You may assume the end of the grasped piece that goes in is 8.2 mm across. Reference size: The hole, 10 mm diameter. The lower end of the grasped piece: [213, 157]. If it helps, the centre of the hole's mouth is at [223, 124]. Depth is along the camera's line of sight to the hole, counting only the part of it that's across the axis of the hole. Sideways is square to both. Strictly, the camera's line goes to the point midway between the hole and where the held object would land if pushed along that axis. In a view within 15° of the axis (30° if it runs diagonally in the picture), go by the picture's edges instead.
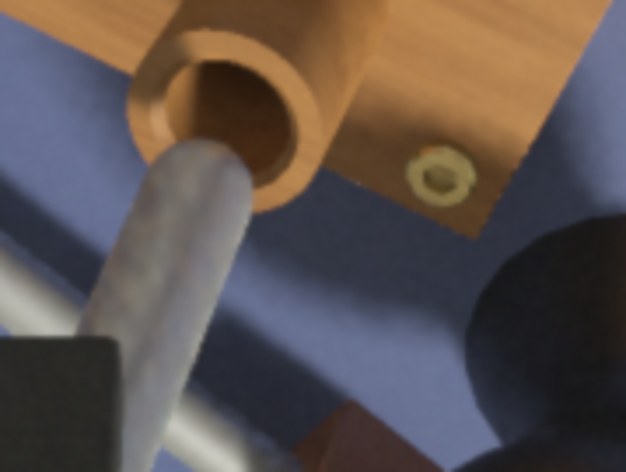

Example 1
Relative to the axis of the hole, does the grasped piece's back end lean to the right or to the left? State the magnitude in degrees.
6 deg right
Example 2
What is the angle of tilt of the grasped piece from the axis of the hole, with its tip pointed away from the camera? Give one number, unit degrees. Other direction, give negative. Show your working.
If it were straight, the grasped piece would be seen about 37° from end-on
It's seen about 48° from end-on
Its back end leans 48 - 37 = 11° further from the camera, so its tip points nearer to the camera
So: -11
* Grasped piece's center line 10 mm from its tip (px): [171, 256]
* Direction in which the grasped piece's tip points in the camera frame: [0.29, -0.81, 0.52]
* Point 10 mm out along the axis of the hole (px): [181, 196]
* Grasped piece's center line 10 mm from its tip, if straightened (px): [169, 233]
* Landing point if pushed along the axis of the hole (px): [232, 123]
